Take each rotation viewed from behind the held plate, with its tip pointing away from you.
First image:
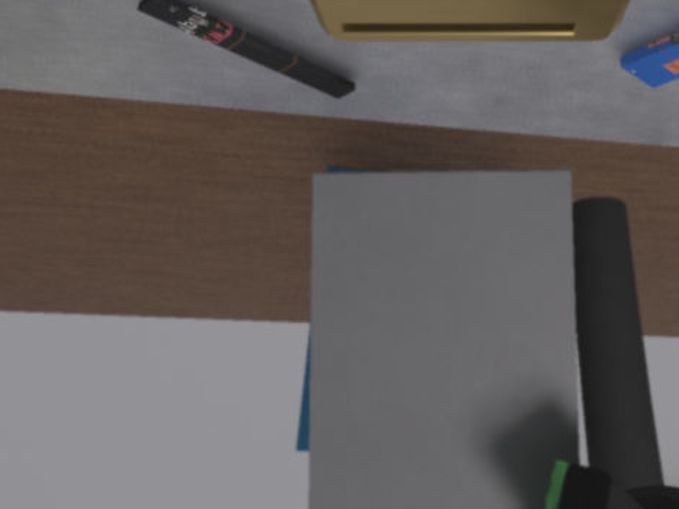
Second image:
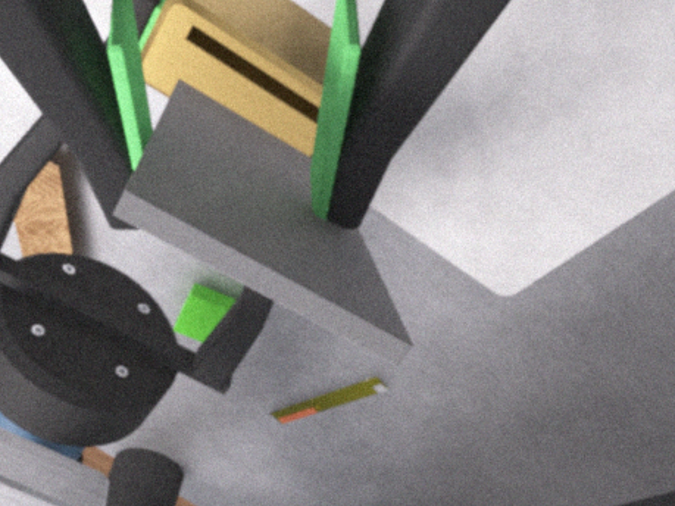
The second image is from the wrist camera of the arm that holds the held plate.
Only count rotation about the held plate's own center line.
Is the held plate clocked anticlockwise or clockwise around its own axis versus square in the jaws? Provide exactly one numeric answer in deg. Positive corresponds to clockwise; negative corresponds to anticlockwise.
30
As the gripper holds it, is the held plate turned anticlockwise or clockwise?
Clockwise
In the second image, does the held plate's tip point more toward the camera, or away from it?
Away
